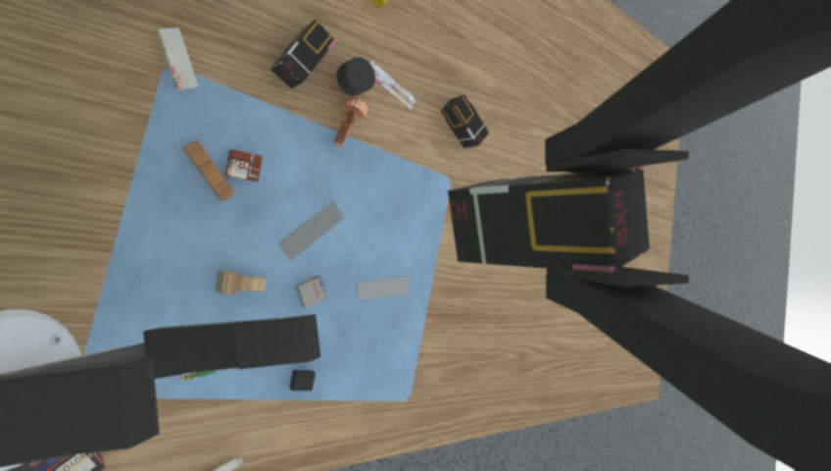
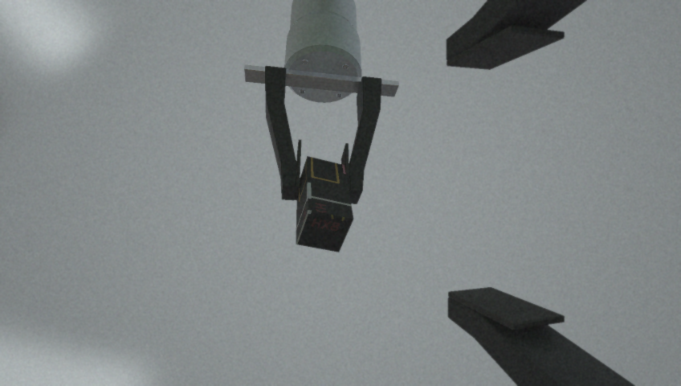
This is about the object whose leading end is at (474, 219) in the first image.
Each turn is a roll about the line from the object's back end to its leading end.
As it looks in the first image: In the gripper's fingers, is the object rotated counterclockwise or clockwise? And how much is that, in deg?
11° counterclockwise
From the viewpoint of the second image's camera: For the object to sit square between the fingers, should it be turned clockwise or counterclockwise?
counterclockwise
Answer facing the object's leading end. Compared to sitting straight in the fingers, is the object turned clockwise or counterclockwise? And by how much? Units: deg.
11° clockwise
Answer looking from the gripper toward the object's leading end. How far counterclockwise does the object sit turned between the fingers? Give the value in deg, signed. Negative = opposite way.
11
